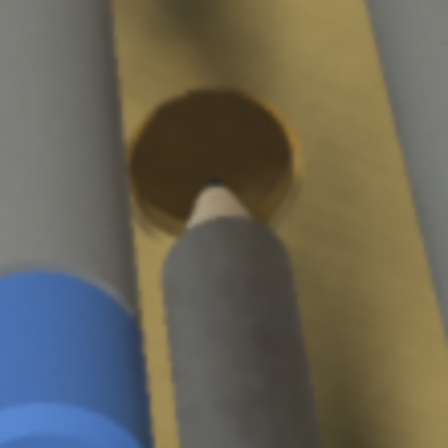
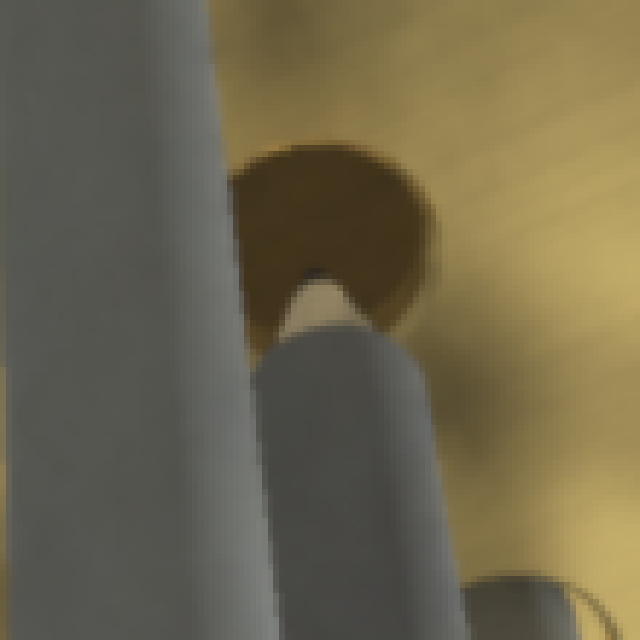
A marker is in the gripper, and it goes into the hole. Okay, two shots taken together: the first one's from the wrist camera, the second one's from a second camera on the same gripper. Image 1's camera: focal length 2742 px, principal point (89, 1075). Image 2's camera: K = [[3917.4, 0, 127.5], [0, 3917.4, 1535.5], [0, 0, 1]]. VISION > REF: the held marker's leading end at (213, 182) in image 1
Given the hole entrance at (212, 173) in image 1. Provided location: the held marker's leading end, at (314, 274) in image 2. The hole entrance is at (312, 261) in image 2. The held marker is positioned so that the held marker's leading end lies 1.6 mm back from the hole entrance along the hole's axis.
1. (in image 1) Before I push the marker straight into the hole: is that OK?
Yes. It's lined up and straight, so guide it straight in.
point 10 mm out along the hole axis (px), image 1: (220, 230)
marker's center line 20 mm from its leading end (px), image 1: (230, 300)
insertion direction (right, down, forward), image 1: [-0.04, -0.72, 0.69]
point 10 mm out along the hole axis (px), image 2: (324, 343)
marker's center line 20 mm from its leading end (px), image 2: (338, 444)
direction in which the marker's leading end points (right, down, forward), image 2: [-0.04, -0.72, 0.69]
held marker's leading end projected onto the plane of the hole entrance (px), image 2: (312, 262)
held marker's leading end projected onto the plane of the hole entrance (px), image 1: (212, 173)

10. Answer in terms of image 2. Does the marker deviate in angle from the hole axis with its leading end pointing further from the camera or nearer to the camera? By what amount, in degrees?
0 degrees
